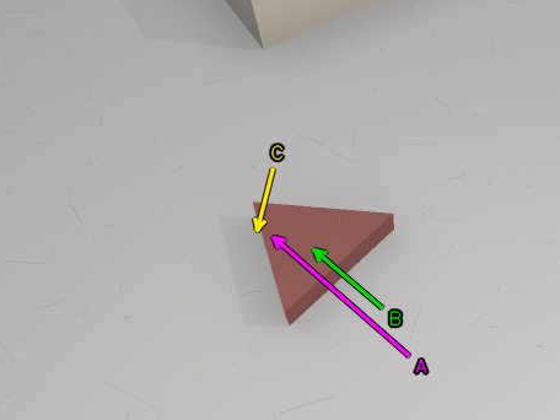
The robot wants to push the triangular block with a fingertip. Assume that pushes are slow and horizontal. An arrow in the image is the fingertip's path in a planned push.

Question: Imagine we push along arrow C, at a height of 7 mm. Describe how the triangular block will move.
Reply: It slides, and turns counterclockwise by about 25° (seen from above).
